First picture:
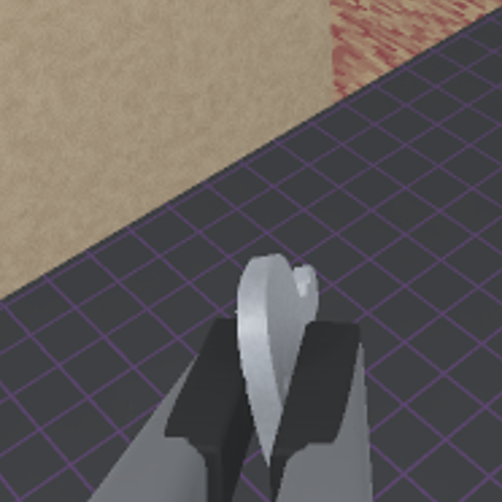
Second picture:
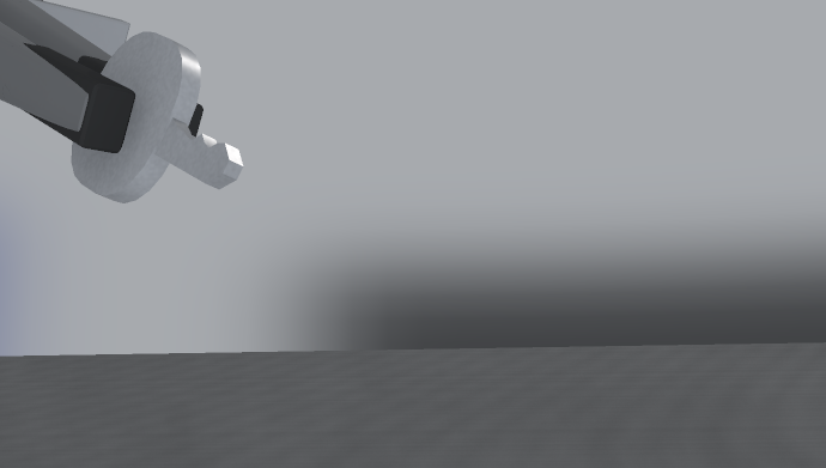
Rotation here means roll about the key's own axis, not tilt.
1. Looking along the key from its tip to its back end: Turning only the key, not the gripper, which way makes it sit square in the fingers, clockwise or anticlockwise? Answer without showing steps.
Anticlockwise
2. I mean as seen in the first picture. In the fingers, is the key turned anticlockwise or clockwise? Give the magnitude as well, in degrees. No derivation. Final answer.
Anticlockwise, 12.1 degrees
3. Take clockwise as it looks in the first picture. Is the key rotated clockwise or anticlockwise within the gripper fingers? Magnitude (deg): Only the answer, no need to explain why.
Anticlockwise, 12.1 degrees
